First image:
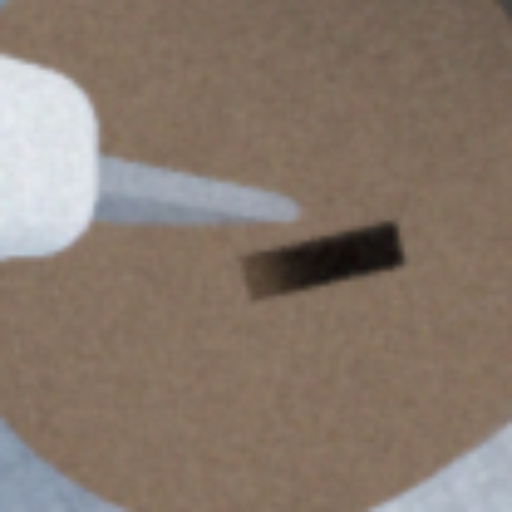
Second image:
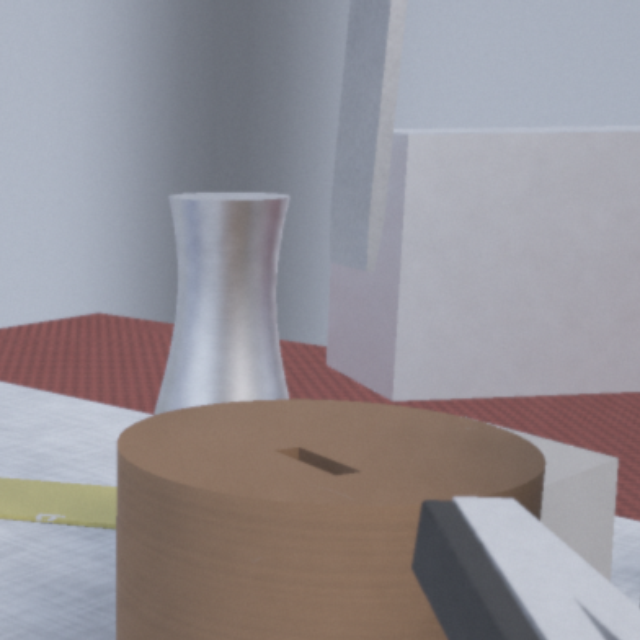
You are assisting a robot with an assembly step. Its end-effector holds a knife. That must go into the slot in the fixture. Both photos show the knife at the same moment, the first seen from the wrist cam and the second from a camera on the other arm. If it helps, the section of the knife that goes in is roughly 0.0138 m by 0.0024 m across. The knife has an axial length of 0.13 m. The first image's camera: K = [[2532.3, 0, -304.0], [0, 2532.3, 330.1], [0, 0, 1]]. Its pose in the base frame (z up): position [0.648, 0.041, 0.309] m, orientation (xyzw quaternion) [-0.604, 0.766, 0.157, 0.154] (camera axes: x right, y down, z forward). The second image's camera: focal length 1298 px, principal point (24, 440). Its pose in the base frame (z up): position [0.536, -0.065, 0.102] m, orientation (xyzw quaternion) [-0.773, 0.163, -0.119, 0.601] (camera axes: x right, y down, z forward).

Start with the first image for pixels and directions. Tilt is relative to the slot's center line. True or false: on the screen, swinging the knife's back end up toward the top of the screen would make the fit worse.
True

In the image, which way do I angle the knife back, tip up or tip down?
Tip up

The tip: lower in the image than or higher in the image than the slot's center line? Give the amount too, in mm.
Higher, 5.2 mm

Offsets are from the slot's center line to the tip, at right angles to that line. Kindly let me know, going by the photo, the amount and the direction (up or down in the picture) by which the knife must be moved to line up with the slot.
Down, 5.2 mm

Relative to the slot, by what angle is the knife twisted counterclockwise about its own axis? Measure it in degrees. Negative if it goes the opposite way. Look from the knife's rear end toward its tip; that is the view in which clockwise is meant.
-12.7

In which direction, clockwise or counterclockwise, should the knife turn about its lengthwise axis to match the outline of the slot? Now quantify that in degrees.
Counterclockwise, 12.7°
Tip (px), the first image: (226, 214)
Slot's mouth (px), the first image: (321, 261)
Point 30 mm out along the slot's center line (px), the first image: (254, 271)
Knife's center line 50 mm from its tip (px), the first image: (62, 185)
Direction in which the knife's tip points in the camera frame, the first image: [0.43, 0.00, 0.90]
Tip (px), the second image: (351, 266)
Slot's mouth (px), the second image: (316, 460)
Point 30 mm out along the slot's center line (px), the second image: (325, 265)
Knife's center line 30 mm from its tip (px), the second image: (371, 60)
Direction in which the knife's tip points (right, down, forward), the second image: [-0.04, 0.97, 0.23]
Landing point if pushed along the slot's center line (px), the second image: (341, 454)
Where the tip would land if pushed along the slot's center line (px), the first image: (294, 210)
